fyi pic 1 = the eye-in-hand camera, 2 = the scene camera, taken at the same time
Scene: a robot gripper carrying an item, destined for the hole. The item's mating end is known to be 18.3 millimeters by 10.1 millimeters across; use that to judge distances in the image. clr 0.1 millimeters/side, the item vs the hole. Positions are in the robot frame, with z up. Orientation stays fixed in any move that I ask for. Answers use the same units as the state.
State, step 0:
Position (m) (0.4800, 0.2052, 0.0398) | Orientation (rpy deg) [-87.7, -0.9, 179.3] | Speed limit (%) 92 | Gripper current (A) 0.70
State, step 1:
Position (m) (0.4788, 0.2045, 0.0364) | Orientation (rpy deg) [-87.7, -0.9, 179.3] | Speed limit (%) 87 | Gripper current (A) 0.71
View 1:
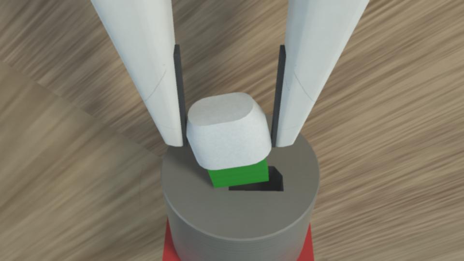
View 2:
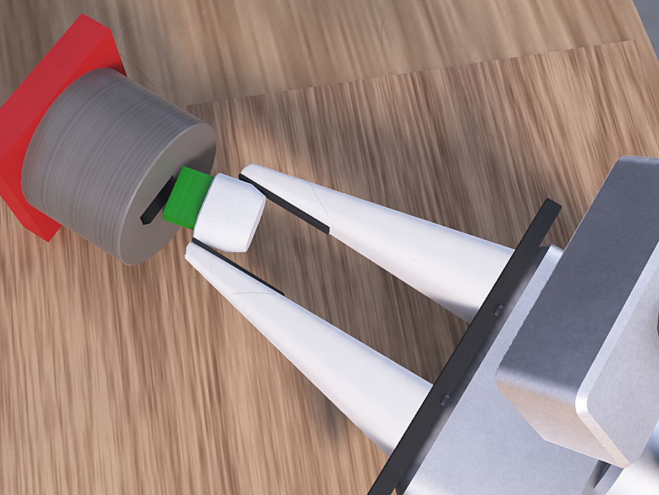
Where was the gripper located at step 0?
(0.4800, 0.2052, 0.0398)
